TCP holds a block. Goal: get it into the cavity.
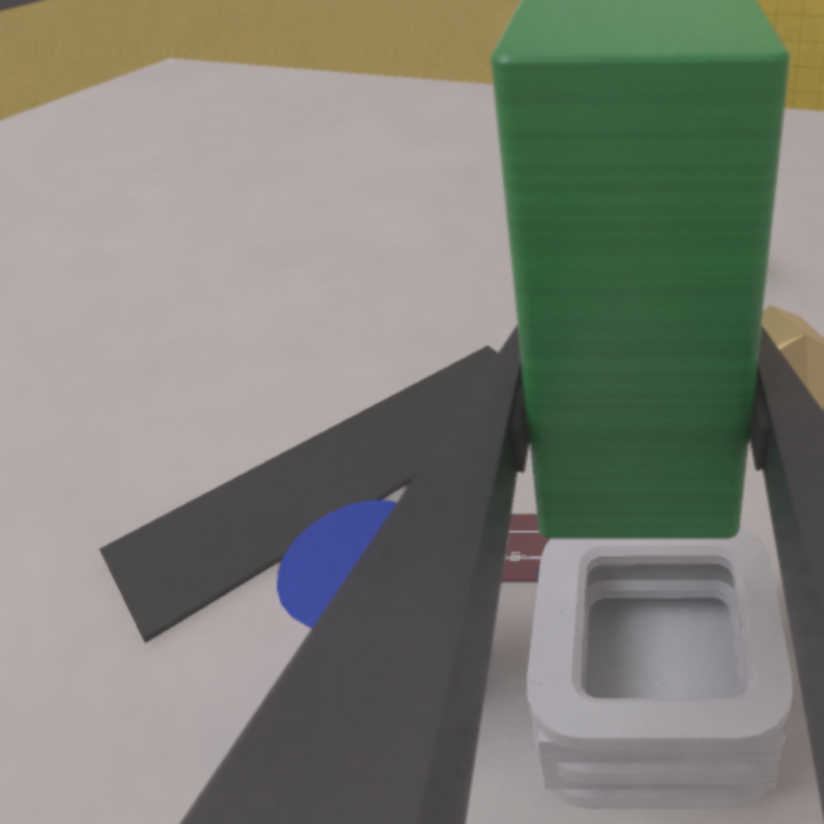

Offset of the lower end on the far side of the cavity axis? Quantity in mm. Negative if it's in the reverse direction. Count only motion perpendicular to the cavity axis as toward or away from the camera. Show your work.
Lower end at (638, 467), cavity at (661, 616)
Gap along the axis ≈ 64.8 mm
Pushed straight in, it lands at (640, 652)
Its miss has a component of 36.5 px towards the camera
Scale that way ≈ 3.57 px/mm
Offset = 36.5 / 3.57 = 10.2 mm
Answer: -10.2
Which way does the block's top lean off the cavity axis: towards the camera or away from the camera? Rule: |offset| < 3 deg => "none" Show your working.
If it were straight, the block would be seen about 44° from end-on
It's seen about 45° from end-on
Its top leans 45 - 44 = 1° away from the camera, so its lower end points towards the camera
Answer: none
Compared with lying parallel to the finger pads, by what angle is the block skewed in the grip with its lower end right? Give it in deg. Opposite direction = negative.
-1
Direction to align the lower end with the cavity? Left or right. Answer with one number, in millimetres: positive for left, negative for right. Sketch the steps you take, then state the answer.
Lower end at (638, 467), cavity at (661, 616)
Gap along the axis ≈ 64.8 mm
Pushed straight in, it lands at (640, 652)
Its miss has a component of 21.1 px left
Scale that way ≈ 3.91 px/mm
Offset = 21.1 / 3.91 = 5.4 mm
Answer: -5.4
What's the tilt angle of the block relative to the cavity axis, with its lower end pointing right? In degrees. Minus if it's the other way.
-1
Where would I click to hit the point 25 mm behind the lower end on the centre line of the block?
(638, 370)
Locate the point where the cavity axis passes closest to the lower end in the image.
(663, 432)
